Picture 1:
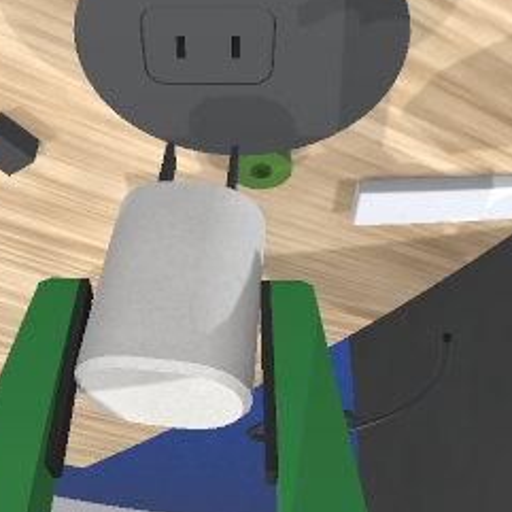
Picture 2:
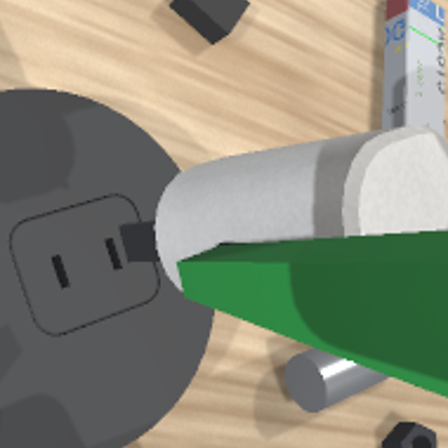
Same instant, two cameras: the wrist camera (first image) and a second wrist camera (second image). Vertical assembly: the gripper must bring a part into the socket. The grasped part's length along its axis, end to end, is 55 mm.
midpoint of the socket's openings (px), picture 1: x=208, y=47
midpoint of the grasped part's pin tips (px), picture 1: x=203, y=154
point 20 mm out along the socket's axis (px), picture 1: x=205, y=111
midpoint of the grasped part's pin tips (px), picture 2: x=155, y=232
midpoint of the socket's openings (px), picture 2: x=87, y=262
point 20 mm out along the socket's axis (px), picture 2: x=129, y=247
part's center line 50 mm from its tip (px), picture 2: x=391, y=215
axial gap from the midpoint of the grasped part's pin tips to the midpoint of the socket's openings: 3.08 cm
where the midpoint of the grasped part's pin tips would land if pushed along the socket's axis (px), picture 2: x=85, y=258
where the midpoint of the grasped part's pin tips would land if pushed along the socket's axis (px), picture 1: x=208, y=50

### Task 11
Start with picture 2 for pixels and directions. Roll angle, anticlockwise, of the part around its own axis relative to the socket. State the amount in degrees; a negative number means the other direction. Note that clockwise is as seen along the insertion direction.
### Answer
1

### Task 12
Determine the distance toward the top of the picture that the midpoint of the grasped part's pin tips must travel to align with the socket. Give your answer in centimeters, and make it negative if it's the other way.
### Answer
-0.09

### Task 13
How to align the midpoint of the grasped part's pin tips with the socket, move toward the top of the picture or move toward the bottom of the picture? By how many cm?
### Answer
down, 0.09 cm

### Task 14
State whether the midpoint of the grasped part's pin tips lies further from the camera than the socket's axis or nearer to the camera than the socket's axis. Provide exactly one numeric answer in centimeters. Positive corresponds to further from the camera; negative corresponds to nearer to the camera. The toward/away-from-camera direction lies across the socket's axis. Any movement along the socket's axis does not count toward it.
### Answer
0.00

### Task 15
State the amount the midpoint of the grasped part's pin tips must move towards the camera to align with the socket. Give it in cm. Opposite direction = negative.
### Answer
0.00

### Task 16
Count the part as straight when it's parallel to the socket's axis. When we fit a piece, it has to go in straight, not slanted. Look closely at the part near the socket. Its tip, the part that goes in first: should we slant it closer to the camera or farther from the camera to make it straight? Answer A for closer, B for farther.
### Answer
B

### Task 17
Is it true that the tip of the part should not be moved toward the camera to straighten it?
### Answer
Yes

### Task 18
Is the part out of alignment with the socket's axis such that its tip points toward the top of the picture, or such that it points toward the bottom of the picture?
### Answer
up
